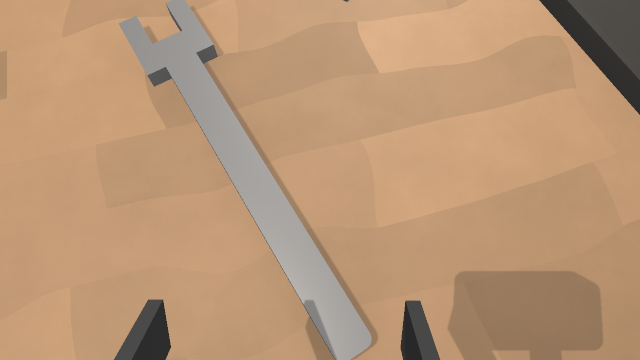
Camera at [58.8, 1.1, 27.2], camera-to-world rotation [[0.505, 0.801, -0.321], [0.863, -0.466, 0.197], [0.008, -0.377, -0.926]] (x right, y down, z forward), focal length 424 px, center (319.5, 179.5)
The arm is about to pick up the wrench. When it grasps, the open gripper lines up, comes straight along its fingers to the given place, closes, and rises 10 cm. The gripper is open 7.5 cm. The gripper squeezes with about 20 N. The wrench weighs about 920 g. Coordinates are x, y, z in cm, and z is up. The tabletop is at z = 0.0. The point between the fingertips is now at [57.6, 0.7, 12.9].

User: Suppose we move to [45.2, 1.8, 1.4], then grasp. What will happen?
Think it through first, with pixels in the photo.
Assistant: Open fingertips: [167, 155] and [279, 156]
Their height above the table: 1.4 cm
Way in: clear.
The fingers overlap it by 0.9 cm from their tips.
They meet a corner or a slope.
That's too steep for friction to hold.
Answer: It slips out of the fingers as they lift.

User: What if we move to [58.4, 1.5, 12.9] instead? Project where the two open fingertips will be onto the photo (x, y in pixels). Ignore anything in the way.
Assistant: [203, 332] and [439, 332]

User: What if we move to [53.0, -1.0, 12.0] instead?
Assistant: [86, 234] and [291, 235]
